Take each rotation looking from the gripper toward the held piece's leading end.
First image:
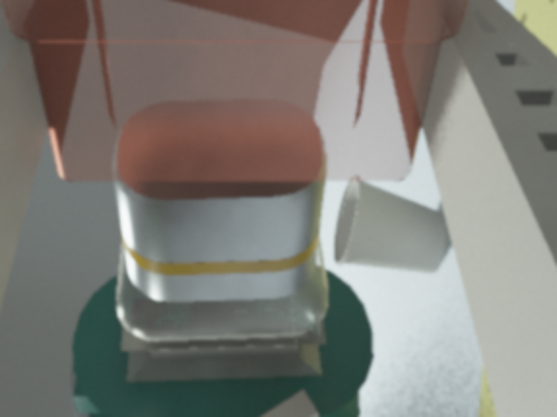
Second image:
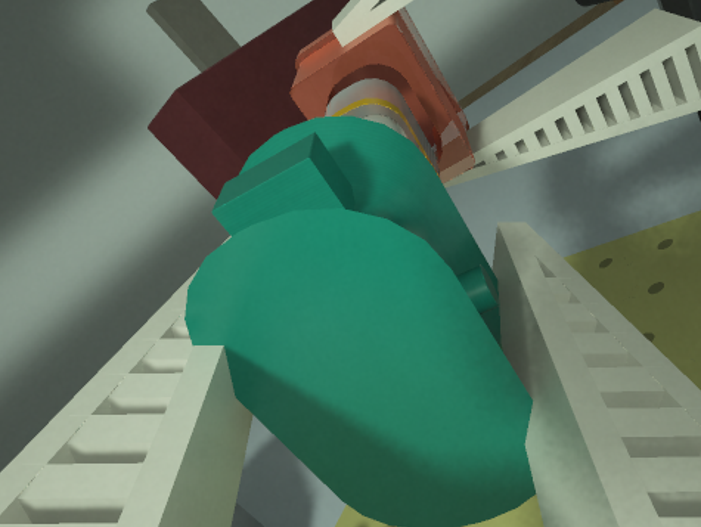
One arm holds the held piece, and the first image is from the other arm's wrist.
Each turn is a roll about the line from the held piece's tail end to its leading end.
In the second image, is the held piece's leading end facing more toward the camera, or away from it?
Away
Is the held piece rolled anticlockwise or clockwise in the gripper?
Anticlockwise
